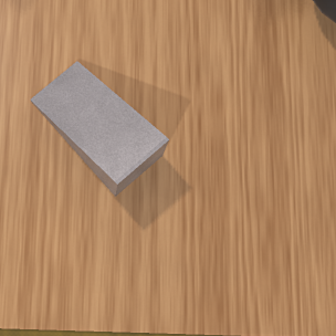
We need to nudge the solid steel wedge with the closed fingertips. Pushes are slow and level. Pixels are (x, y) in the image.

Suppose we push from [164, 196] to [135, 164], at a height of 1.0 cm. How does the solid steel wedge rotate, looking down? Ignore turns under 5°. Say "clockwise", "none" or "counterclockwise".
none
